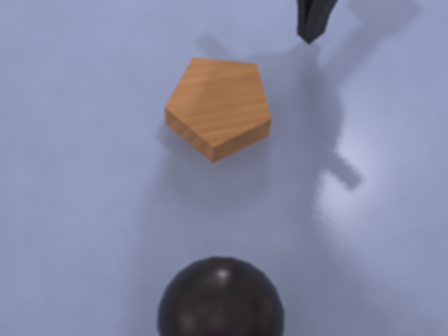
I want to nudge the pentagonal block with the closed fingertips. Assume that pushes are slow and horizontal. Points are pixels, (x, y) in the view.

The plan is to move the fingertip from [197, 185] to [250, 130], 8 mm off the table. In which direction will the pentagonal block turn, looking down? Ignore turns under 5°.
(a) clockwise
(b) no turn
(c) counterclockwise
c
